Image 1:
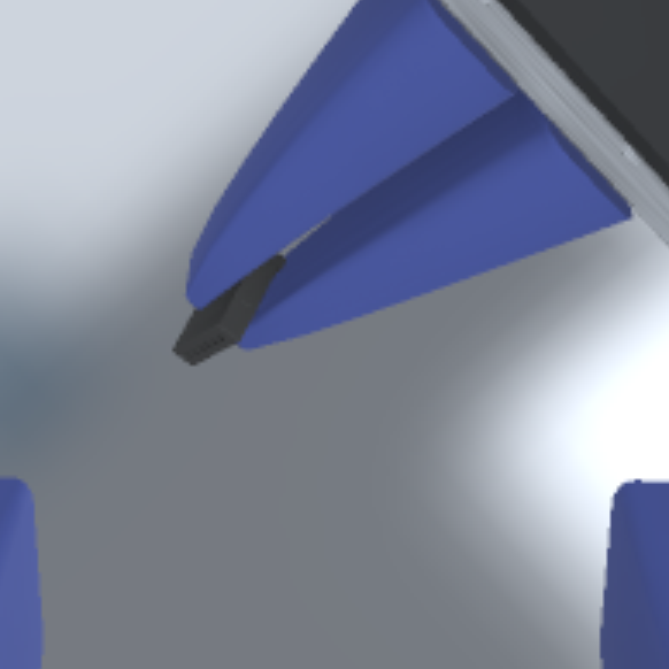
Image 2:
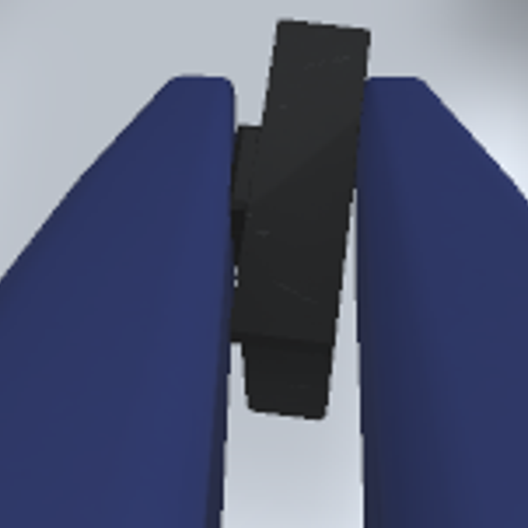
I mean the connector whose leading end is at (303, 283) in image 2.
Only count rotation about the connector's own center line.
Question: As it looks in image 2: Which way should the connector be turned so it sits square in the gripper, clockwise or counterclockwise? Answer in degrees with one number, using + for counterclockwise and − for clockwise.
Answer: 7
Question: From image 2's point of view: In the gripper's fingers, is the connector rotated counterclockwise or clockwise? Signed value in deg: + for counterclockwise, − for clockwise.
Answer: -7
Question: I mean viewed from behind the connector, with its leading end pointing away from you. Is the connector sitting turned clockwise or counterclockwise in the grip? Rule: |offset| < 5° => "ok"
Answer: clockwise
